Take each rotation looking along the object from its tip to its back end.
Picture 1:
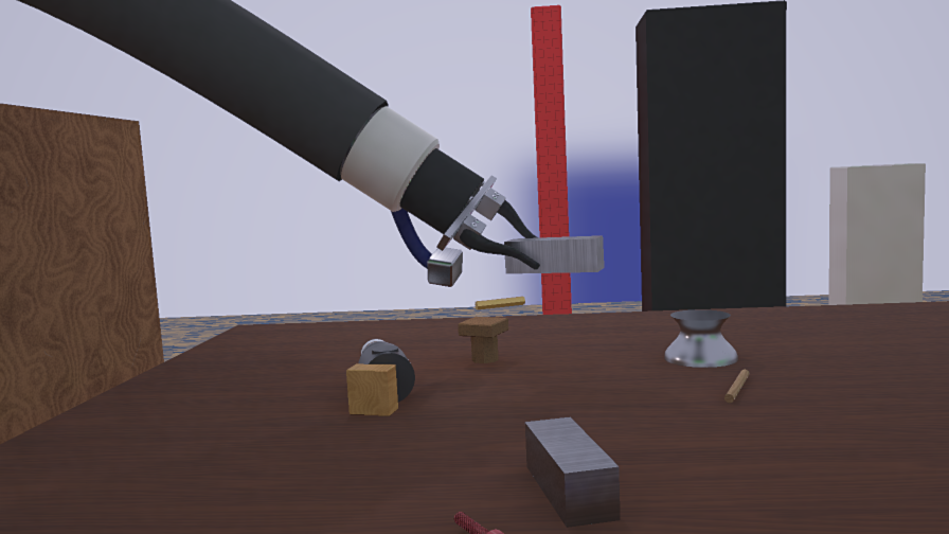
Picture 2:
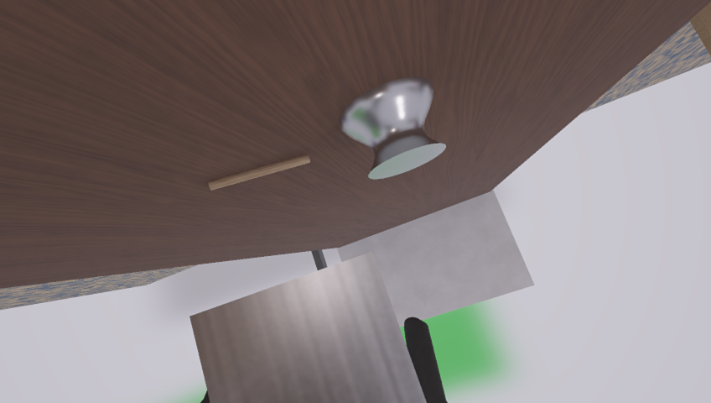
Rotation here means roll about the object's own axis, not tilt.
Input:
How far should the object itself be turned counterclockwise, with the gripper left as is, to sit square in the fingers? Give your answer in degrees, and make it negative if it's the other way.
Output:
19.3
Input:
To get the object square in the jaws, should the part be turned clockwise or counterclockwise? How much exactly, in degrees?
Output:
counterclockwise, 19.3 deg
